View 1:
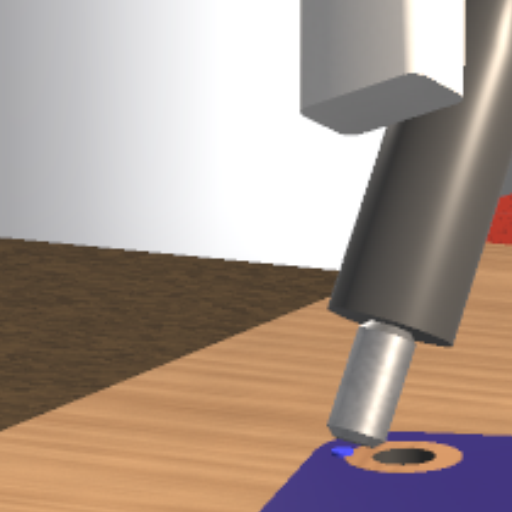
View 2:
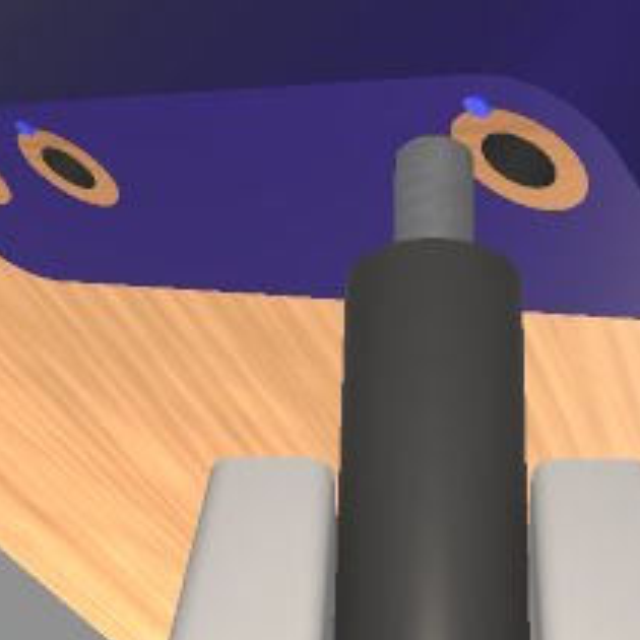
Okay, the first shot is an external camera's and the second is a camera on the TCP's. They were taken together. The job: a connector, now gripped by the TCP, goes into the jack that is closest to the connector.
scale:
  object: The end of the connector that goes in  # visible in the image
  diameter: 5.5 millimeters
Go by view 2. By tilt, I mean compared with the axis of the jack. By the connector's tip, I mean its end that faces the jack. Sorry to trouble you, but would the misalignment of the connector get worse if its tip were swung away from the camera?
Yes
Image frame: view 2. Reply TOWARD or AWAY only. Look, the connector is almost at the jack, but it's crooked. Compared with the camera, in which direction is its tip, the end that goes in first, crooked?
AWAY
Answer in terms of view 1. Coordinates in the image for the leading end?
[353, 442]
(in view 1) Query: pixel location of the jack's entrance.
[404, 456]
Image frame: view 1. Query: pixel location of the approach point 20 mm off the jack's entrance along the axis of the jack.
[404, 245]
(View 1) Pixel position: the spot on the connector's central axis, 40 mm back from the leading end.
[484, 34]
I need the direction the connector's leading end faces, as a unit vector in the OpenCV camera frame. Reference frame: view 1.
[-0.27, 0.94, -0.20]
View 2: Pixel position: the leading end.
[434, 150]
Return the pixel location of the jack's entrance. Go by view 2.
[518, 160]
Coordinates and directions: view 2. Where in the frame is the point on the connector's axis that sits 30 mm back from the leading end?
[432, 549]
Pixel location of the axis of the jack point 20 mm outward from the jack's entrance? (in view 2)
[393, 389]
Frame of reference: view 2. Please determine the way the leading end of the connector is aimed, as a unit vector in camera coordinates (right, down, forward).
[0.00, -0.91, 0.42]
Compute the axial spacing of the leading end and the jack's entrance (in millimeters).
2 mm
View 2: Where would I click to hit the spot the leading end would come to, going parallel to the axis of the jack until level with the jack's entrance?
[449, 125]
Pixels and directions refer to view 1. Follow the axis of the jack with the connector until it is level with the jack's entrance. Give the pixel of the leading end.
[353, 467]
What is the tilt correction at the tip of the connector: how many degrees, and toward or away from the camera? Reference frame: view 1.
19° away from the camera
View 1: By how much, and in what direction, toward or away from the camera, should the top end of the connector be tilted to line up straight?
19° toward the camera
